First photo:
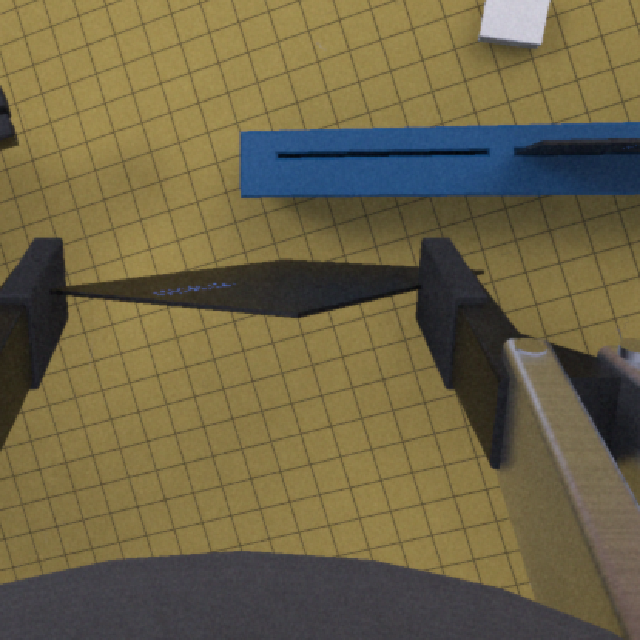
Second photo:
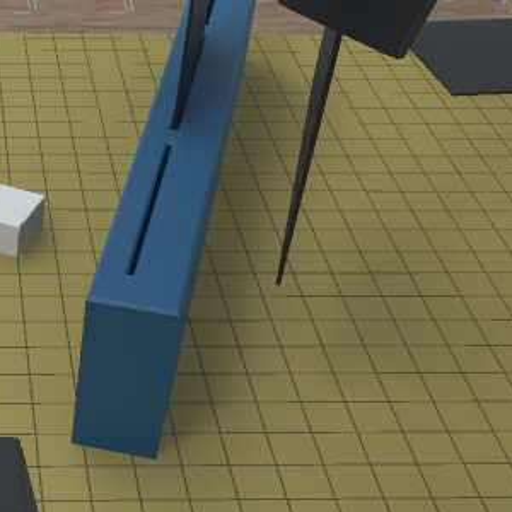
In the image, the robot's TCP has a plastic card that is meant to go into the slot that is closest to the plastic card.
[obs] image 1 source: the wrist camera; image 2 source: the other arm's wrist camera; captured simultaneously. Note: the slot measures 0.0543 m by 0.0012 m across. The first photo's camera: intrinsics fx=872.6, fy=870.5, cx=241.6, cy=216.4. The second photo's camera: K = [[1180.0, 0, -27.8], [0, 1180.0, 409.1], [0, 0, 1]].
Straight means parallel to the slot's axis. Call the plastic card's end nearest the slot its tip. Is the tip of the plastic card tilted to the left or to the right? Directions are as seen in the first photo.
The tip is tilted to the right.

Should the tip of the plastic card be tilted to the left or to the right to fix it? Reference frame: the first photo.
The tip should be tilted to the left.

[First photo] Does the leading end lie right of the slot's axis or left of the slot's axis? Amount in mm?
0 mm

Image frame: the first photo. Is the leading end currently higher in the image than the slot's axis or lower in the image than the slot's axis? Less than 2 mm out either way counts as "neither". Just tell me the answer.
lower

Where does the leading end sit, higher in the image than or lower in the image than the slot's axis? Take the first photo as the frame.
lower
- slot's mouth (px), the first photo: [379, 154]
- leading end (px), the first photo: [378, 266]
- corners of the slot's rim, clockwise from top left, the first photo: [281, 153], [483, 150], [483, 154], [281, 158]
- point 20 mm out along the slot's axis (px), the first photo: [375, 151]
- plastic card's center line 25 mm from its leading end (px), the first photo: [330, 273]
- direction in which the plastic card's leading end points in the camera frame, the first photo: [0.56, -0.02, 0.83]
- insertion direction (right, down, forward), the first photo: [0.21, -0.04, 0.98]
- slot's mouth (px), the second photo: [151, 202]
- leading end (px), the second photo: [297, 175]
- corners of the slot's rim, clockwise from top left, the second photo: [166, 144], [171, 145], [134, 270], [128, 269]
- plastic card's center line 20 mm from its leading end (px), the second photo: [313, 107]
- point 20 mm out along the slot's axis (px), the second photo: [163, 116]
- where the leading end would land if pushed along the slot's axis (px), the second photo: [286, 223]
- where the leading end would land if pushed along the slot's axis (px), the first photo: [380, 262]

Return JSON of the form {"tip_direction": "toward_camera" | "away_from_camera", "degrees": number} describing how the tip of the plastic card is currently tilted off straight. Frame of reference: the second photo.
{"tip_direction": "away_from_camera", "degrees": 22}

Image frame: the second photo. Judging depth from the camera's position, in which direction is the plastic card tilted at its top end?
Toward the camera's position
